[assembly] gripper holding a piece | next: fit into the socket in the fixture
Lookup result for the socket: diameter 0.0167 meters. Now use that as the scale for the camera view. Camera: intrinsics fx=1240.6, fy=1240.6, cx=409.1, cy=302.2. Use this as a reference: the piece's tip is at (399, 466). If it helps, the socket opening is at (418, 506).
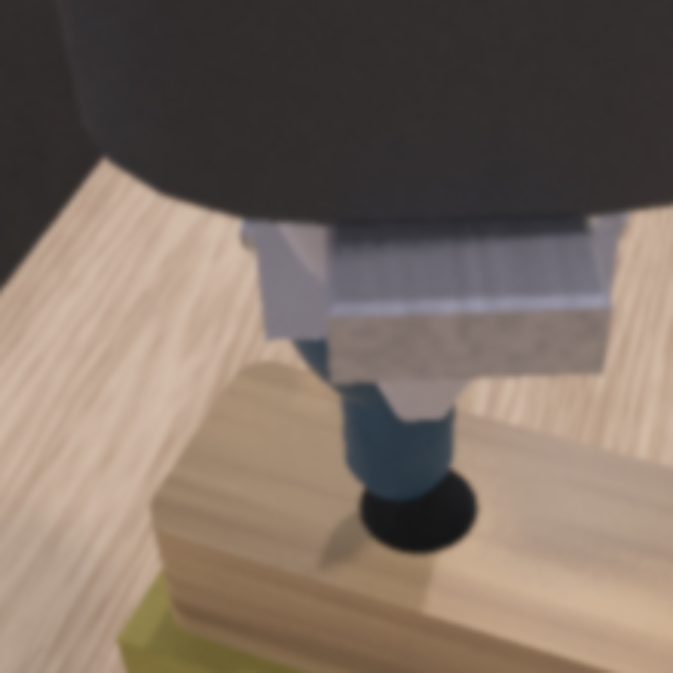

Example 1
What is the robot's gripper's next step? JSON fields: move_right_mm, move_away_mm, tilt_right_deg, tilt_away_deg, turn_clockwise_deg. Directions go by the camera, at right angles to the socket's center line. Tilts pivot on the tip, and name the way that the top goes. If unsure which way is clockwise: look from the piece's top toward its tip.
{"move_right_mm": 2.7, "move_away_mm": -1.2, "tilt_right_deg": 0, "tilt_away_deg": 0, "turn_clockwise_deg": 0}

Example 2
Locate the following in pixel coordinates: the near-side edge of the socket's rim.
(418, 555)

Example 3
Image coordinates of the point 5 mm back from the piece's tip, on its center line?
(398, 442)

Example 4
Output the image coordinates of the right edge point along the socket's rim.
(478, 505)

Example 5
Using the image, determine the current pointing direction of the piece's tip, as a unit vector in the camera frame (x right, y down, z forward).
[0.00, 0.75, 0.67]

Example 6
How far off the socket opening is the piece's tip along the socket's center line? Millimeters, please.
6.9 mm

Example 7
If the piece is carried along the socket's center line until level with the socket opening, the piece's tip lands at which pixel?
(399, 499)

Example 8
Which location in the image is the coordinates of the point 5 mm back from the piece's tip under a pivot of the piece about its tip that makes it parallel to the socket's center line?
(398, 442)
